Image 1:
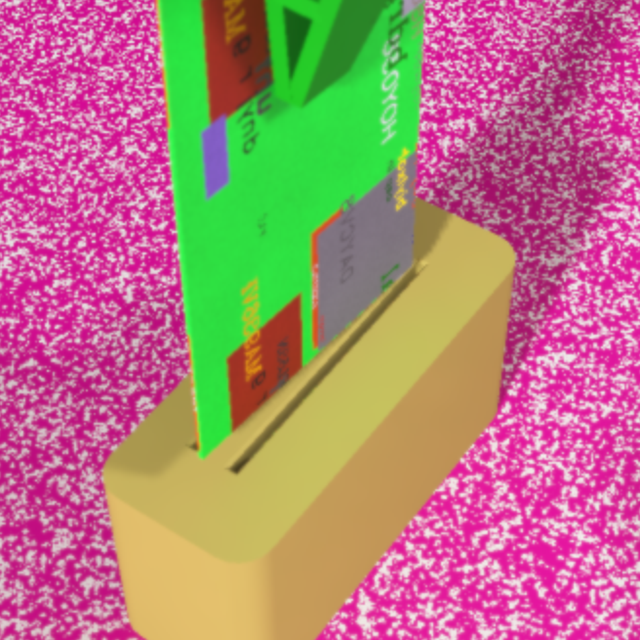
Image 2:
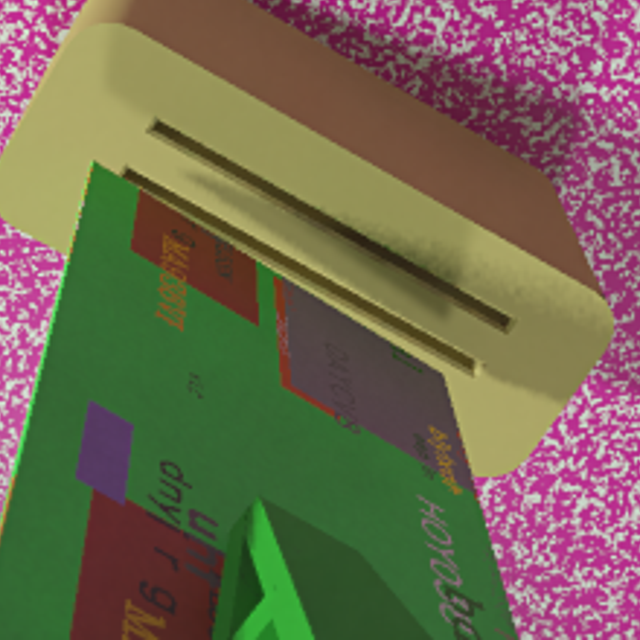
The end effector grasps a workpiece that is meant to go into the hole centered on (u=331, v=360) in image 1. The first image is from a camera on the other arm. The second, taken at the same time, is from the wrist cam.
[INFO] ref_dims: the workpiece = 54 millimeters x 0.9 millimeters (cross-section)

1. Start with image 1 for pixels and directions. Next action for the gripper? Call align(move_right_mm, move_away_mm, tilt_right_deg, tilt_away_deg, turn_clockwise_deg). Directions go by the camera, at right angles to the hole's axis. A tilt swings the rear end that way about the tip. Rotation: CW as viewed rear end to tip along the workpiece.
align(3.4, 4.1, 0, -2, -3)
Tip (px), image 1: (310, 357)
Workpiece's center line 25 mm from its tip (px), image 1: (309, 244)
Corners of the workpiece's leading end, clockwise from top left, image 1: (204, 452), (402, 268), (407, 271), (209, 455)
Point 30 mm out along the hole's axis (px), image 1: (331, 231)
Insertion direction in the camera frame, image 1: [0.01, 0.63, 0.77]
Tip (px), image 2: (271, 271)
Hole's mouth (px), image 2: (304, 273)
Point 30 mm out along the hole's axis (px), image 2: (308, 400)
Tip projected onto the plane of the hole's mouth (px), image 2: (271, 252)
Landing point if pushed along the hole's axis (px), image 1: (311, 379)
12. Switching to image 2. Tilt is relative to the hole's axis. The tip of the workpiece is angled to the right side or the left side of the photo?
It is angled to the left side.
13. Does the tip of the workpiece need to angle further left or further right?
Further right
